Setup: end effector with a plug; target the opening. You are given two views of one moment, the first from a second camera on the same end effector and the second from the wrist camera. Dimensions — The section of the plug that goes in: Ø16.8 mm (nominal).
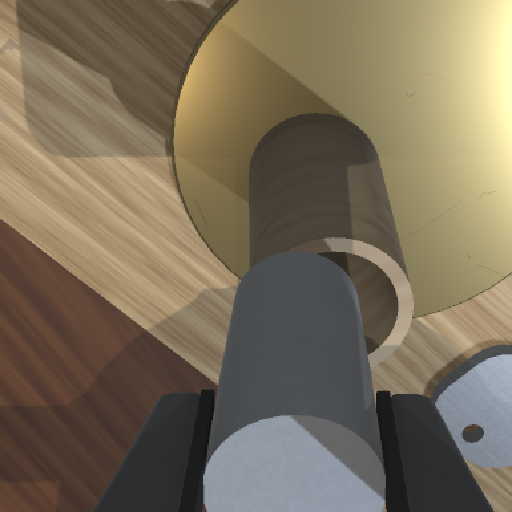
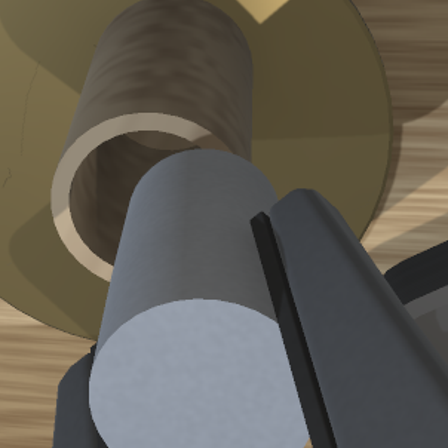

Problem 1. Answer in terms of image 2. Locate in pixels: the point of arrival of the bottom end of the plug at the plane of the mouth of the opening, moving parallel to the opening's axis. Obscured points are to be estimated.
x=205, y=199

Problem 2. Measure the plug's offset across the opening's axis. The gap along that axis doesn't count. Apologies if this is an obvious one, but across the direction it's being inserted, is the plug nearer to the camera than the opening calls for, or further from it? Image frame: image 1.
nearer

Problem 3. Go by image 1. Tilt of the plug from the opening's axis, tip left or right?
Right

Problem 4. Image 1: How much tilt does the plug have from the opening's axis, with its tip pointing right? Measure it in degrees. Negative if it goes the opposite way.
3

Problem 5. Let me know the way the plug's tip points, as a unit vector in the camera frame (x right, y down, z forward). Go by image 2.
[0.18, -0.42, 0.89]

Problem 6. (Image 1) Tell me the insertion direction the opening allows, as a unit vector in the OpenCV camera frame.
[-0.05, -0.41, 0.91]

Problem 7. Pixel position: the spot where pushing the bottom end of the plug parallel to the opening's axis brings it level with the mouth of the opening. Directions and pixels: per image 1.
x=295, y=287

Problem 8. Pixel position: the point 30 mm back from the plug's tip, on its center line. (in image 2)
x=202, y=373

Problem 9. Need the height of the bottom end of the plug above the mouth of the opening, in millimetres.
4.3 mm

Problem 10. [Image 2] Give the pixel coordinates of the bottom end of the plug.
x=203, y=218

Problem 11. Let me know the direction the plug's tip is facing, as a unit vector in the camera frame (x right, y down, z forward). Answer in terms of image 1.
[-0.01, -0.41, 0.91]

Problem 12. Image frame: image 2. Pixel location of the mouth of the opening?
x=149, y=204

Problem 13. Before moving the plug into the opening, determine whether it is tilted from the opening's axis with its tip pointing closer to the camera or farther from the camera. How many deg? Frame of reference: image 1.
0°

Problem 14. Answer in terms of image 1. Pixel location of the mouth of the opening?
x=331, y=309

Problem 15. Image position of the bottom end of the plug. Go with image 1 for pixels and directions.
x=296, y=305

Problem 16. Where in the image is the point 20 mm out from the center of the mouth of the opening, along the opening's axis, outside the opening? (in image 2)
x=133, y=299

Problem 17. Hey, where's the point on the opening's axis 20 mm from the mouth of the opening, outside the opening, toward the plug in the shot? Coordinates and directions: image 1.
x=343, y=404
